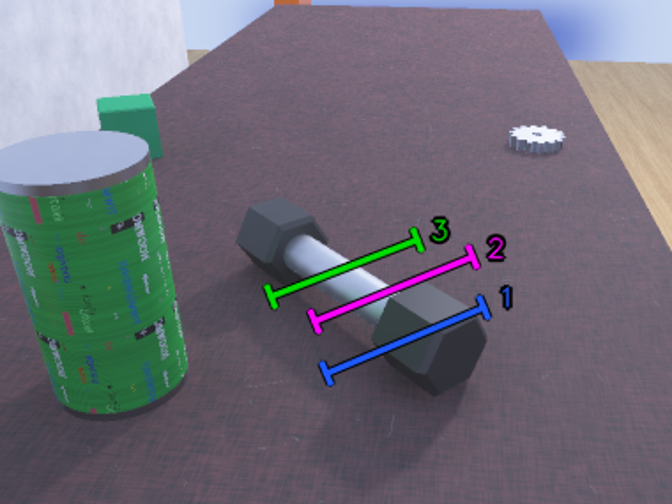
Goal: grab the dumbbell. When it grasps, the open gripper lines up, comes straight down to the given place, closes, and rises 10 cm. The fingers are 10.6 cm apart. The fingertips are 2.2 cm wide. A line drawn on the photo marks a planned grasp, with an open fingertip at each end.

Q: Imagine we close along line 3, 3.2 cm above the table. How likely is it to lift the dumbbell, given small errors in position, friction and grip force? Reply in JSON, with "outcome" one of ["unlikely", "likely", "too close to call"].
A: {"outcome": "unlikely"}
